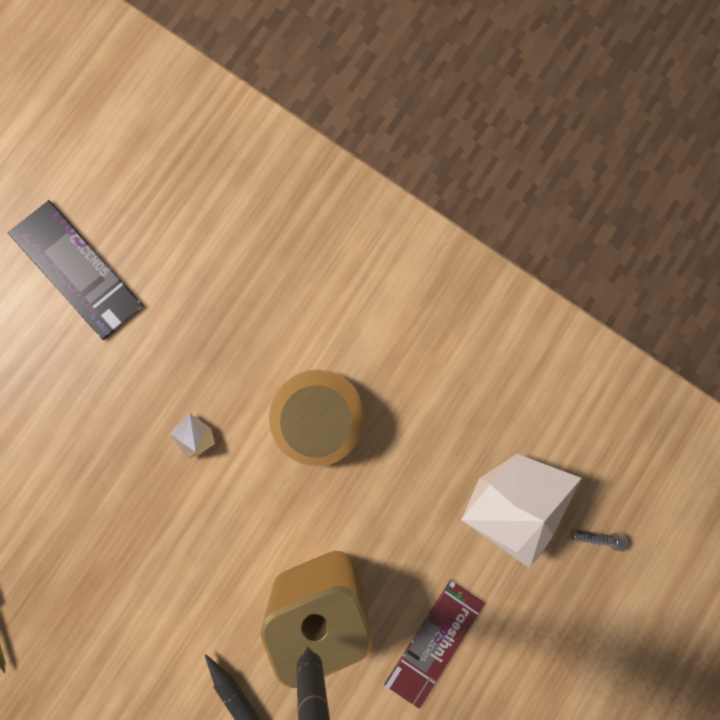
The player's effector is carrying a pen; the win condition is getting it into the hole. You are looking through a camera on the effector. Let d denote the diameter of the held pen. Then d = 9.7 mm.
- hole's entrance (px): (314, 627)
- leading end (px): (307, 647)
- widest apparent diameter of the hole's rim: 27 px
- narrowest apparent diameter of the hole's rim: 26 px
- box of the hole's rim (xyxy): [301, 614, 327, 641]
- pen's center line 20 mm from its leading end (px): (309, 672)
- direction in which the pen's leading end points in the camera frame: [-0.14, 0.15, 0.98]
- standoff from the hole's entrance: 13.5 mm
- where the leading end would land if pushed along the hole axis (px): (309, 630)
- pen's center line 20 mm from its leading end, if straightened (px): (305, 678)
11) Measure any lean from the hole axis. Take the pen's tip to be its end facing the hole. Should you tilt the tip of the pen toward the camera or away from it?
toward
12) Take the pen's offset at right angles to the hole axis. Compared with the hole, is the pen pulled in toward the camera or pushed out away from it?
Pushed out
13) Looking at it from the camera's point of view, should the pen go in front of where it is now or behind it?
front
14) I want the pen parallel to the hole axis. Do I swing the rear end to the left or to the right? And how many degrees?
4° left
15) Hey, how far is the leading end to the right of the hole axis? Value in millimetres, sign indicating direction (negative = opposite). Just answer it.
-2.3
